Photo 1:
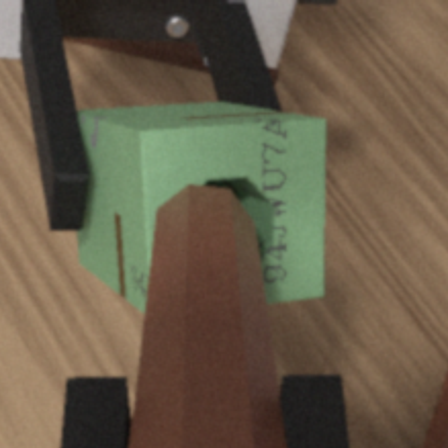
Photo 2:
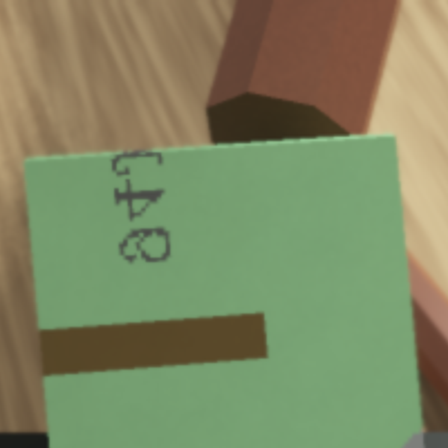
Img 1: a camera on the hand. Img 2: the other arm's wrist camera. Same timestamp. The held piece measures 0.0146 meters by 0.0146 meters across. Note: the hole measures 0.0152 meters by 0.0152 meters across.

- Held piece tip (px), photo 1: [203, 235]
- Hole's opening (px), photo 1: [229, 229]
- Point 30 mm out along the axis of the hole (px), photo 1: [314, 267]
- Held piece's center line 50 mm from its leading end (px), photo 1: [204, 385]
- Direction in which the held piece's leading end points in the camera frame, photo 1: [-0.02, -0.53, 0.85]
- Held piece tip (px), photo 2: [282, 141]
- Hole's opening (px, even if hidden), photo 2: [222, 198]
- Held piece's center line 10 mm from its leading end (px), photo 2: [308, 46]
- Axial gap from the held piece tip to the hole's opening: 5 mm
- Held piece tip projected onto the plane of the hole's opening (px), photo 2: [287, 192]
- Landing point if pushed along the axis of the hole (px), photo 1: [192, 229]

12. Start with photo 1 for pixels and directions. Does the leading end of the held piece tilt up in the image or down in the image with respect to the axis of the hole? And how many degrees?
Up, 16.3 degrees

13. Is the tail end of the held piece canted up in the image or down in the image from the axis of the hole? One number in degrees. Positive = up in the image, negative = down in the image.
-16.3

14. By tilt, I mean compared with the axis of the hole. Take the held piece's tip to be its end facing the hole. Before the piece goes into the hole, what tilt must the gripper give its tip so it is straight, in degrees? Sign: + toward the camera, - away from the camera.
+14.9°

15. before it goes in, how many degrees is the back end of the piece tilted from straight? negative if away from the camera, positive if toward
+14.9°

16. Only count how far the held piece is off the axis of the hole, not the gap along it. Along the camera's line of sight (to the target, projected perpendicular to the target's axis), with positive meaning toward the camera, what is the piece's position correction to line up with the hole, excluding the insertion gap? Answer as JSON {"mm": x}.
{"mm": -6}

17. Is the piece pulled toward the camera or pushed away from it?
pulled
